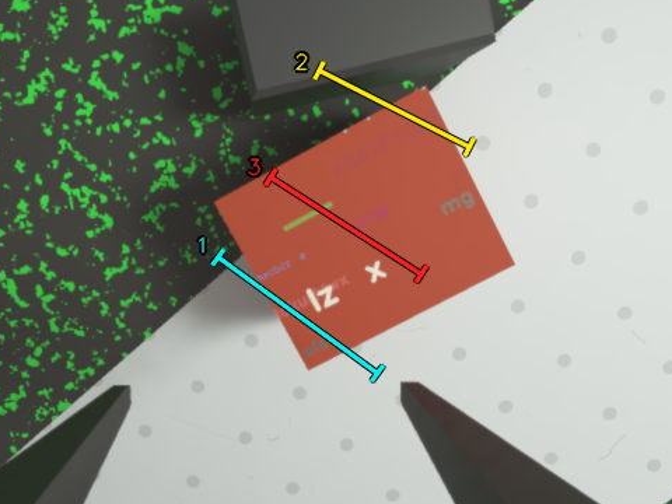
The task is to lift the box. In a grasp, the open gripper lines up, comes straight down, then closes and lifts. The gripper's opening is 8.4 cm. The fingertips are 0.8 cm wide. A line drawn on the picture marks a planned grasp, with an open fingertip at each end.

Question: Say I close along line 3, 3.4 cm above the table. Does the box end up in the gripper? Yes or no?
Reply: No
